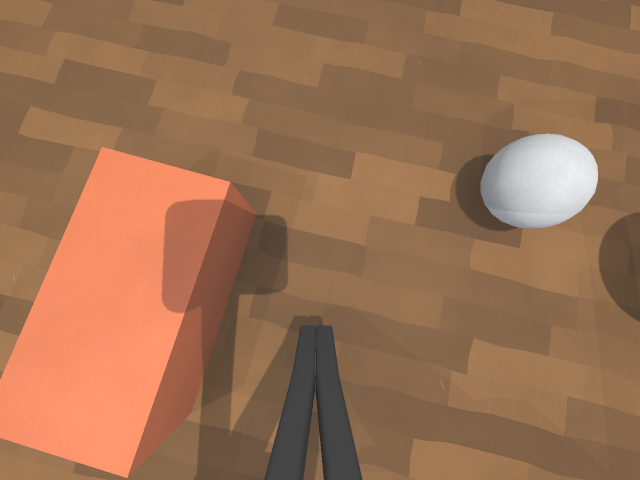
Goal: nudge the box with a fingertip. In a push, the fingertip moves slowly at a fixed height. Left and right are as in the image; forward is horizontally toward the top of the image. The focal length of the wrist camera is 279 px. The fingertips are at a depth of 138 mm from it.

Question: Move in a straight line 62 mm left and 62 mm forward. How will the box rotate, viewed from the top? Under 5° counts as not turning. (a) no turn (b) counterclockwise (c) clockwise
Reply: b

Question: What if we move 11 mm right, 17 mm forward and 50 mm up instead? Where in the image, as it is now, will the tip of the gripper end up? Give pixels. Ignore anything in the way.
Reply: [348, 310]

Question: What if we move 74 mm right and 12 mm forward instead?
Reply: [462, 311]
